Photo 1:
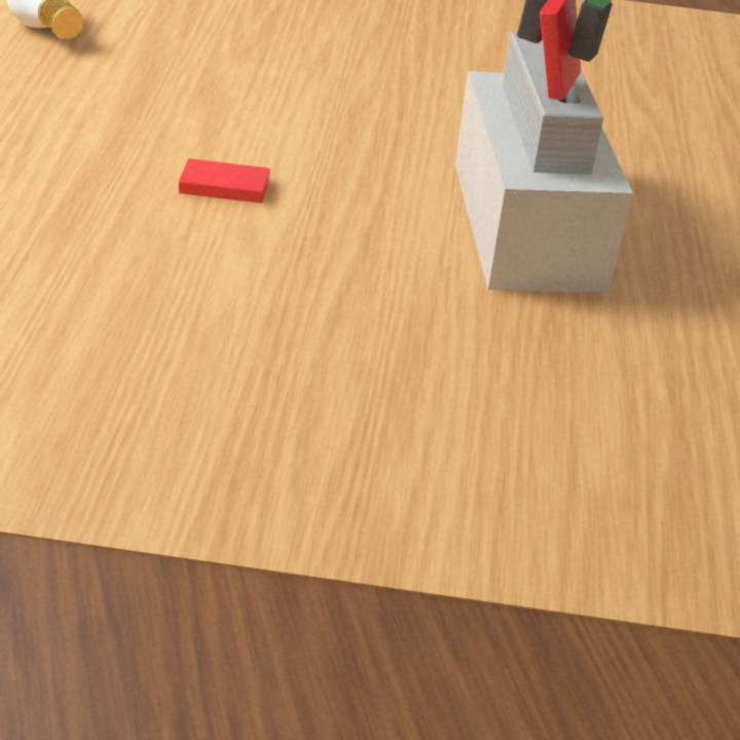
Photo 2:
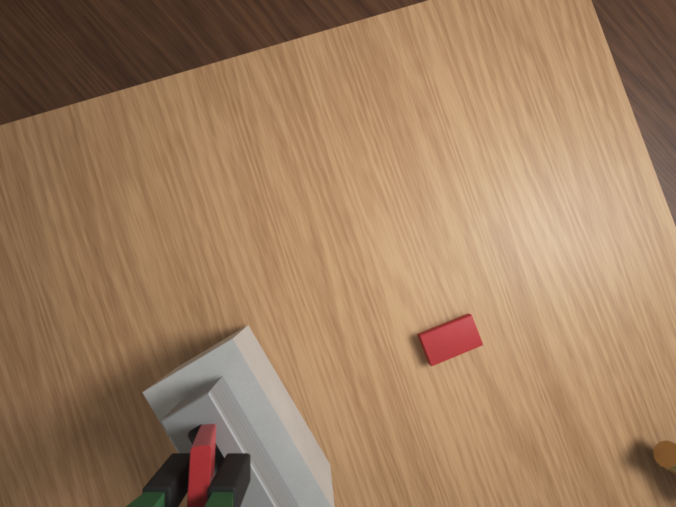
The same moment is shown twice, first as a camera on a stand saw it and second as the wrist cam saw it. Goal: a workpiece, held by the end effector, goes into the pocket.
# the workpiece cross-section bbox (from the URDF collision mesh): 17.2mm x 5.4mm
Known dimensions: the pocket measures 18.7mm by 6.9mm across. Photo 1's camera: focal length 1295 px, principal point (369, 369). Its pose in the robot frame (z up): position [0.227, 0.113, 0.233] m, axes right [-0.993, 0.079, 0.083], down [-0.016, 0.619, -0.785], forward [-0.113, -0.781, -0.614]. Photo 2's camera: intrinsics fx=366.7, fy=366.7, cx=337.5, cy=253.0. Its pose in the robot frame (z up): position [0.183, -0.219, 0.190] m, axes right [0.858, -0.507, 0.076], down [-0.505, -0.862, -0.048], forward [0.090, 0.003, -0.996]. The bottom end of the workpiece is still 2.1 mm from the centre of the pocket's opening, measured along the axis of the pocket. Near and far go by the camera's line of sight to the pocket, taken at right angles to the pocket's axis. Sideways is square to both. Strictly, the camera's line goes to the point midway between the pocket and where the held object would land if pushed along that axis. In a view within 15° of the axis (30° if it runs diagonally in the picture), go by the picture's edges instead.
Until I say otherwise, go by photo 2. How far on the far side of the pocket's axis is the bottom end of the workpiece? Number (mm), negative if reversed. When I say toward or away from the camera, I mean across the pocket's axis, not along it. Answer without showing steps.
-0.9
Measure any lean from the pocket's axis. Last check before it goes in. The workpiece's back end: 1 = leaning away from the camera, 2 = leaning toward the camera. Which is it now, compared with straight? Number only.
2
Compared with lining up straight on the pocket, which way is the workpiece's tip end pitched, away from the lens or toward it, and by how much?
Away from the lens, 15°
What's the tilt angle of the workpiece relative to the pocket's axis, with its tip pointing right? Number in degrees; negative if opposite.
-4
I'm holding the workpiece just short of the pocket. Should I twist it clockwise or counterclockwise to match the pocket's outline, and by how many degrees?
Counterclockwise, 31 degrees.
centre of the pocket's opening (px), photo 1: (564, 89)
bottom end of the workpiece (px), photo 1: (564, 84)
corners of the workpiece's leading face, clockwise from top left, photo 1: (566, 69), (582, 70), (563, 100), (547, 98)
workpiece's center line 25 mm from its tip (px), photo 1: (558, 12)
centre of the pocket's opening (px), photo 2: (208, 451)
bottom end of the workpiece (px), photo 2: (206, 451)
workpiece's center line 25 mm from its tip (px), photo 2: (200, 476)
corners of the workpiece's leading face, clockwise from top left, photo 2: (199, 424), (216, 423), (213, 478), (196, 480)
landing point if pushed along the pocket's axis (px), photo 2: (208, 448)
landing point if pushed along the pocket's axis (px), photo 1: (563, 90)
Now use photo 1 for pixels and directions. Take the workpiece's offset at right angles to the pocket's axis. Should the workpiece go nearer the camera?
No
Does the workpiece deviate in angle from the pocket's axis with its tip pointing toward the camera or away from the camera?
away
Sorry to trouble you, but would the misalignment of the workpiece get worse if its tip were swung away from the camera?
Yes
